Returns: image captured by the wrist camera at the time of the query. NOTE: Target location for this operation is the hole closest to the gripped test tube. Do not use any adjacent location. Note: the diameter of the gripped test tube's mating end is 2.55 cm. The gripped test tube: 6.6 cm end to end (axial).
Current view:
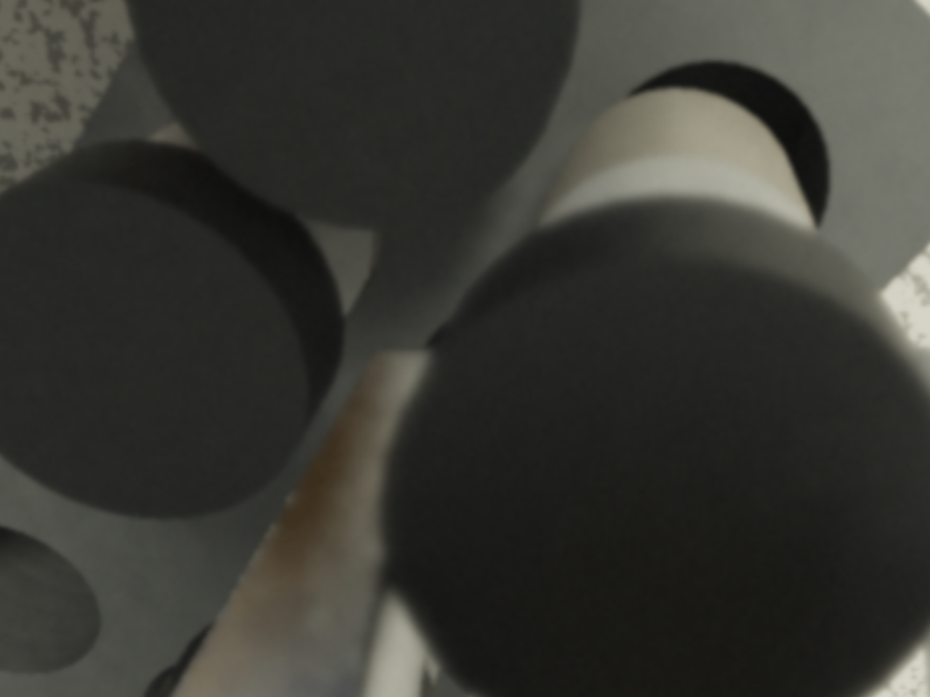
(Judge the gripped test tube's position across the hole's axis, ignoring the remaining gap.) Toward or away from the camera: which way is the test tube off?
Away from the camera

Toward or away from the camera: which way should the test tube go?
Toward the camera

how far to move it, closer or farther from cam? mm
closer, 1.2 mm

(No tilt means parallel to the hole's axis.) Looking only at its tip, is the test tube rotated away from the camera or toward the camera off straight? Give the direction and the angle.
Away from the camera, 4°

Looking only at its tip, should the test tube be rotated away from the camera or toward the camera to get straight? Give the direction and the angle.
Toward the camera, 4°

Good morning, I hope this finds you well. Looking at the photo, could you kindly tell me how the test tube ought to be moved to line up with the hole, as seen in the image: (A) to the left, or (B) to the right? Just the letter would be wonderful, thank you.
B

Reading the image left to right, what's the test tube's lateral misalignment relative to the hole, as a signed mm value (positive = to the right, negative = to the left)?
-3.9 mm
